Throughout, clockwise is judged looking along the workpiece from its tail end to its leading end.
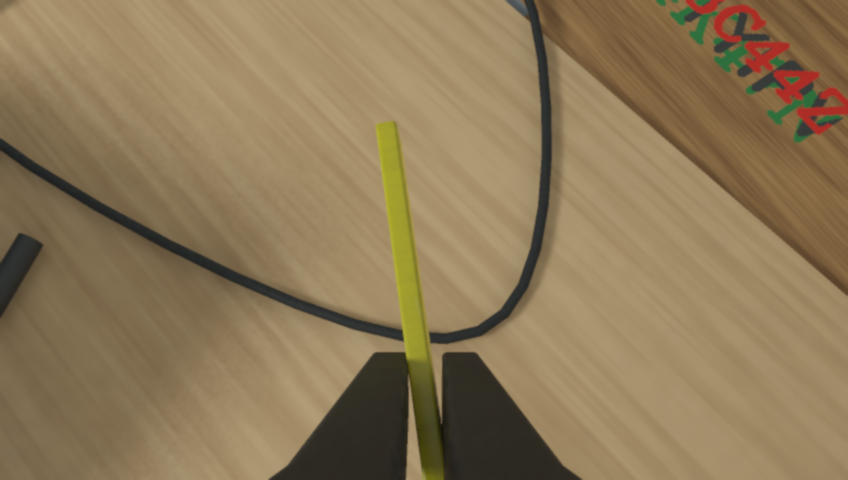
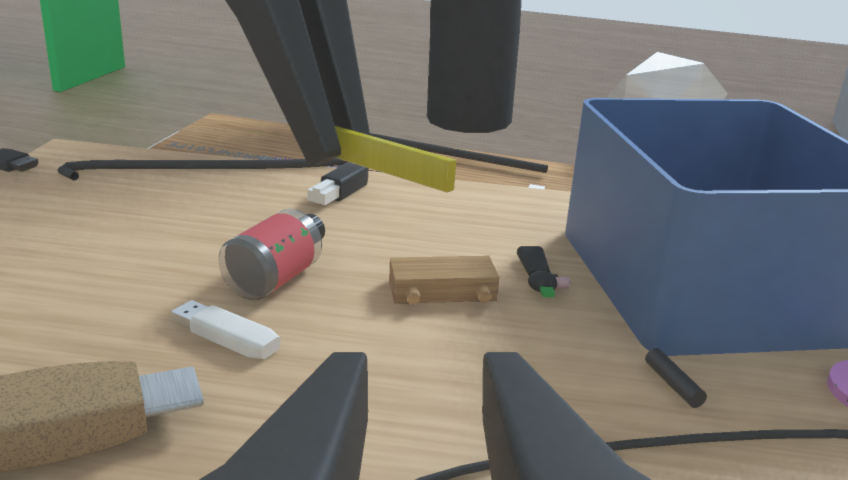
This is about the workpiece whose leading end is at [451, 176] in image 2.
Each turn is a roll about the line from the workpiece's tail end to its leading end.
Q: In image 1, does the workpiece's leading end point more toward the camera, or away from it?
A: away
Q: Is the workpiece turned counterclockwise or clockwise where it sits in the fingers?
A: counterclockwise
